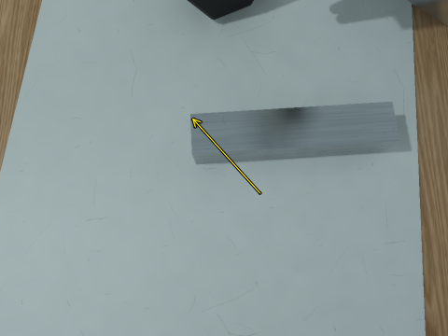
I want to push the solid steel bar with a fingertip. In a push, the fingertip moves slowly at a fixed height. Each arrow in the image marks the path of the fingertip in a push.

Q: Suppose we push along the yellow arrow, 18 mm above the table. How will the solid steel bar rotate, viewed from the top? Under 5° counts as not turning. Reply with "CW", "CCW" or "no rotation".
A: CW
